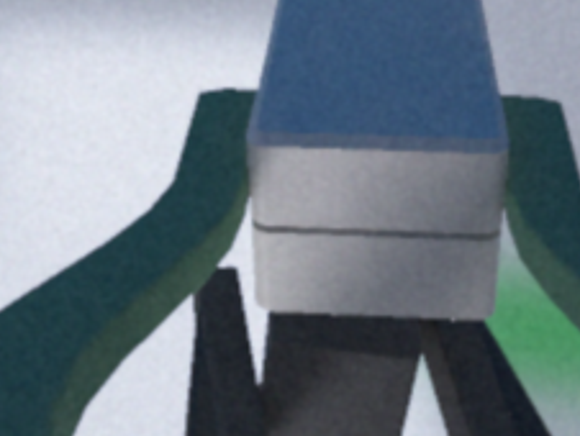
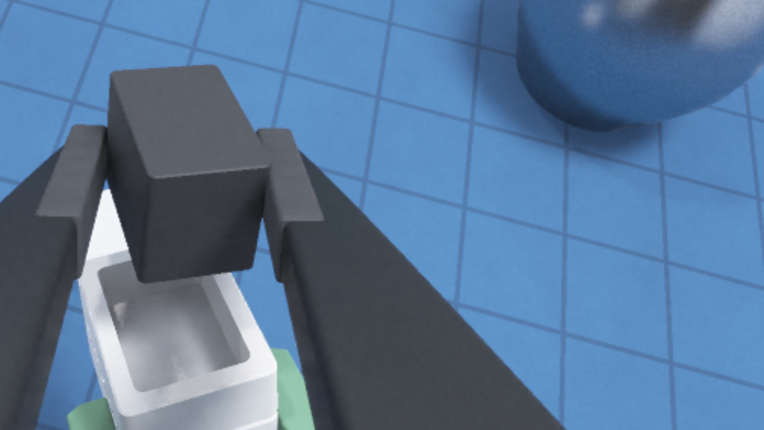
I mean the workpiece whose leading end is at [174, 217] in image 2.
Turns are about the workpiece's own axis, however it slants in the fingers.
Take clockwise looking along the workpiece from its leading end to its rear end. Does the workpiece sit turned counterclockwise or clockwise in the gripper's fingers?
clockwise
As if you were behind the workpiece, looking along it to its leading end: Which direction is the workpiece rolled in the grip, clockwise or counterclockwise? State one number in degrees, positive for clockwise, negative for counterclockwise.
-16
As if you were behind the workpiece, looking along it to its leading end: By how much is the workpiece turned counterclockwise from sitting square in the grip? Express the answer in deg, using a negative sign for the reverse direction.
16
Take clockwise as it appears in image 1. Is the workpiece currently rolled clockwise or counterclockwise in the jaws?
clockwise
